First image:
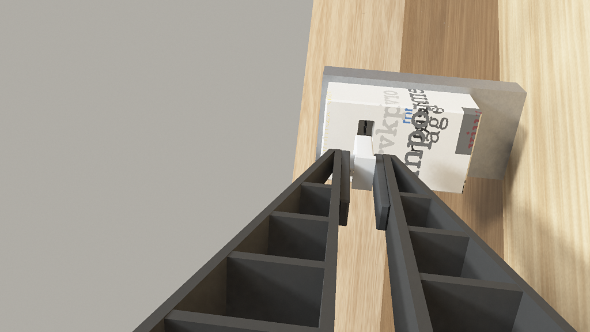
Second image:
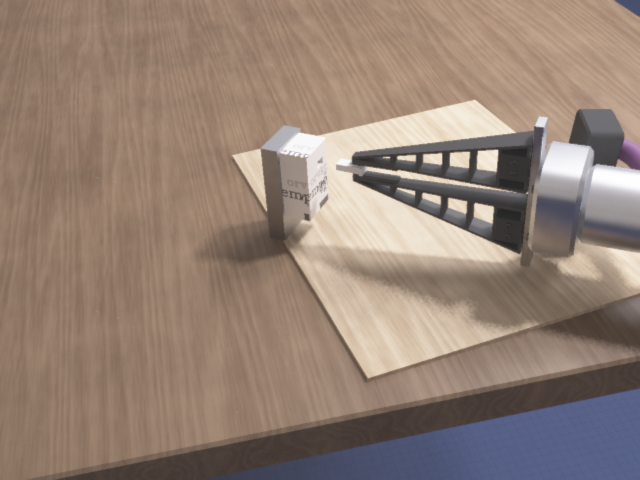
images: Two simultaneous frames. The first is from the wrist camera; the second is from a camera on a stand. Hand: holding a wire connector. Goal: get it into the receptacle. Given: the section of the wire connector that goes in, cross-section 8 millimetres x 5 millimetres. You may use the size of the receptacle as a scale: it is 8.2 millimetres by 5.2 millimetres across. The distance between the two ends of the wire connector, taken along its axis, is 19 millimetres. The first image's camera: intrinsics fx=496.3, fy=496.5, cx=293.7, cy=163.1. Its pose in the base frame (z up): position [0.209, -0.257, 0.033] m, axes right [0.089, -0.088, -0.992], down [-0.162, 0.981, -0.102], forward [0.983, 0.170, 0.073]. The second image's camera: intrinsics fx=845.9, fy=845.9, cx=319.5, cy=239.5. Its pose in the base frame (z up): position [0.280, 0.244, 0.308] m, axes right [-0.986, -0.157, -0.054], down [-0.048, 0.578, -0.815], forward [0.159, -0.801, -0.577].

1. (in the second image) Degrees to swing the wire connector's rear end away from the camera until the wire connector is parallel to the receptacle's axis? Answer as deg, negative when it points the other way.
-1
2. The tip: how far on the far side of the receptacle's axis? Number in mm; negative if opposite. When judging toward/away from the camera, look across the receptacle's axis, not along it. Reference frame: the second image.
-0.5
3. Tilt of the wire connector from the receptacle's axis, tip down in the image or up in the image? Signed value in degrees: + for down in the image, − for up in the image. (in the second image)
0
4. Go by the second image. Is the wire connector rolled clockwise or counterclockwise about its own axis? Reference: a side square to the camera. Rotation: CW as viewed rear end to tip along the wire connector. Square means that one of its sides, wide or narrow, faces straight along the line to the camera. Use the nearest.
counterclockwise
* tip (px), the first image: (362, 147)
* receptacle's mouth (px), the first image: (365, 132)
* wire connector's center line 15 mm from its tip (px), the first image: (363, 168)
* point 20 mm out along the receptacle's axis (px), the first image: (366, 157)
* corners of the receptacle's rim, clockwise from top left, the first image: (358, 119), (375, 121), (371, 144), (356, 142)
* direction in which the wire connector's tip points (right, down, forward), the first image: [0.10, -0.41, 0.91]
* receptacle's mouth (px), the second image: (320, 162)
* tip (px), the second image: (338, 164)
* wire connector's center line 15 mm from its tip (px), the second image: (359, 168)
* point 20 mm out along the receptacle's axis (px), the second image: (347, 167)
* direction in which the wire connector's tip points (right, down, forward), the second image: [-0.91, -0.20, 0.36]
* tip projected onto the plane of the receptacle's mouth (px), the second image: (320, 160)
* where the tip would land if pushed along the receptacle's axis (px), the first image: (361, 131)
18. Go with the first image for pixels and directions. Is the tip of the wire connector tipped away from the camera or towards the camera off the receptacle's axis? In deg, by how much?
away, 1°
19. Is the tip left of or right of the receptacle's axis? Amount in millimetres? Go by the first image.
left, 1.2 mm
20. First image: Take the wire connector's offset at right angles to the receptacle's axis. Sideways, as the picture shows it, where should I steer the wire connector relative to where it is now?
Further right
